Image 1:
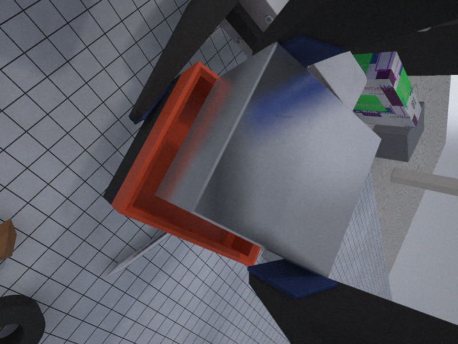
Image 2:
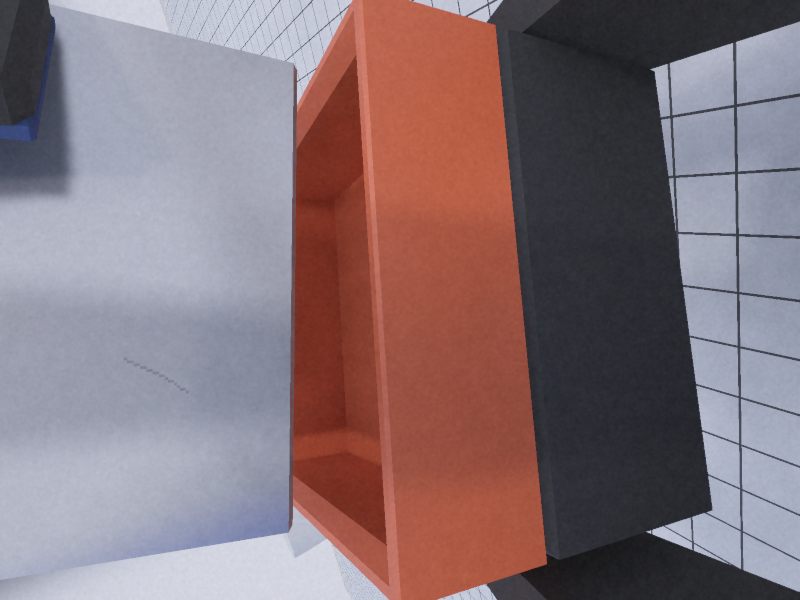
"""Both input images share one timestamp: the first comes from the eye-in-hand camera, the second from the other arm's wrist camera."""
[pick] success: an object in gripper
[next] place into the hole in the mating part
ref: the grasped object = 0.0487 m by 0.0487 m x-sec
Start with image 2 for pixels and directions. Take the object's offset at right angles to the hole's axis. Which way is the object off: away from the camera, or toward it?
toward
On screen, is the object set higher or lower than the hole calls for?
higher
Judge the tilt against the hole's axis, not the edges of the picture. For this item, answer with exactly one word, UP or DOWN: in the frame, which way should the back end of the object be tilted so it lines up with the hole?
DOWN
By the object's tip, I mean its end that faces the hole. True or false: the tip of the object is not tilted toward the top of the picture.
True
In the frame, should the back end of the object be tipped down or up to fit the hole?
down
